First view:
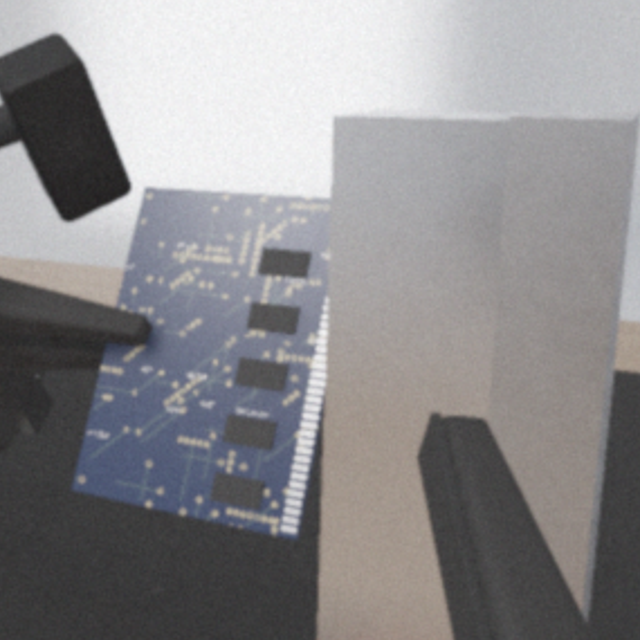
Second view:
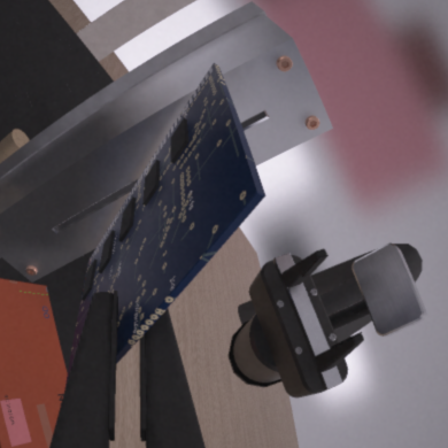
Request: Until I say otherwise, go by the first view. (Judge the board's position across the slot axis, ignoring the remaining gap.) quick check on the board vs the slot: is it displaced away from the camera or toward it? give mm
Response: away from the camera, 3.6 mm

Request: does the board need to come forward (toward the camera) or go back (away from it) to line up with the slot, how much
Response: forward, 3.6 mm

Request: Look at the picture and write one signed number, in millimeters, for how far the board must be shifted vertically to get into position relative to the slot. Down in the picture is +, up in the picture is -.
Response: +1.2 mm

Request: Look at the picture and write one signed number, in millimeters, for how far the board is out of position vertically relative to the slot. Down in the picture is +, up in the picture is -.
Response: -1.2 mm

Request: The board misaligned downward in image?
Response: No

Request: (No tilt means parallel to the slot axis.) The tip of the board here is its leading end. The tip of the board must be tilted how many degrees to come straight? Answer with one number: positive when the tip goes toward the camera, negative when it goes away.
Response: -2°

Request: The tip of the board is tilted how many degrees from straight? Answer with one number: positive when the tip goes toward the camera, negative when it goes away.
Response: +2°

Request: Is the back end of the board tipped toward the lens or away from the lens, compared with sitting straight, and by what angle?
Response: Away from the lens, 2°
